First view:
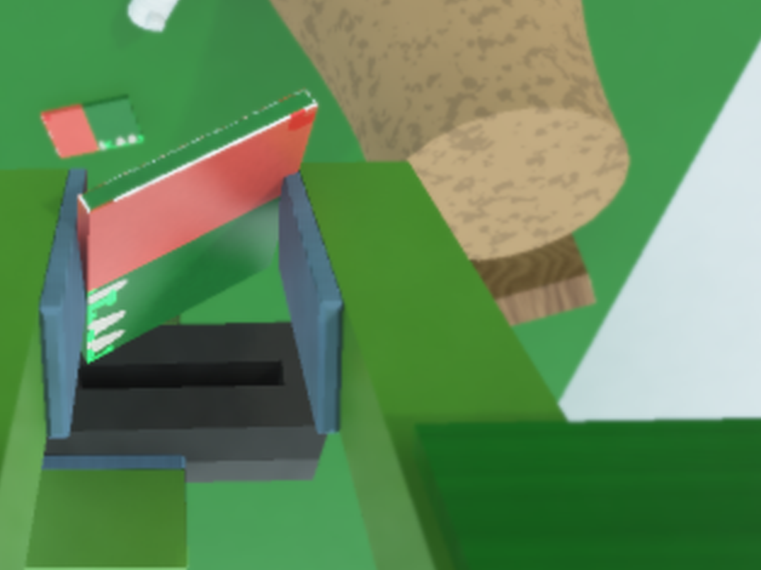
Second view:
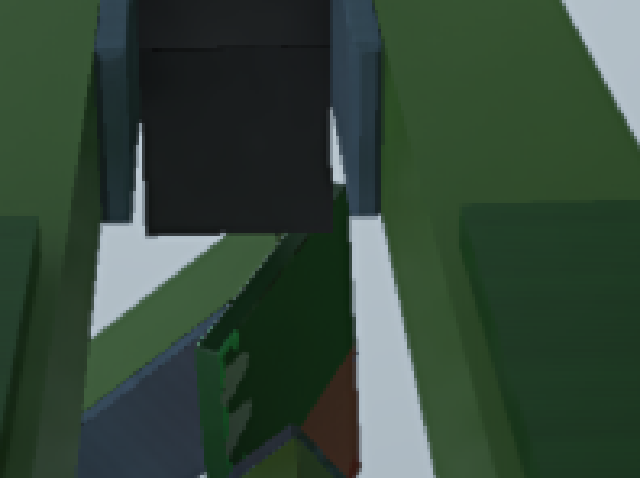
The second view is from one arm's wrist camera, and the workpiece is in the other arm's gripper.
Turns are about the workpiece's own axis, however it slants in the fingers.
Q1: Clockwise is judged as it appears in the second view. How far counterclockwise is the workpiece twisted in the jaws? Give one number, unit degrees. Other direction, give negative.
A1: -30

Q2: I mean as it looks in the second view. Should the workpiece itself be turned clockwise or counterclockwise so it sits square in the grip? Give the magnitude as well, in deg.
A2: 30° counterclockwise

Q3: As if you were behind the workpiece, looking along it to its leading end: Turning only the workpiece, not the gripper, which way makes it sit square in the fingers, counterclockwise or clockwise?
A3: clockwise
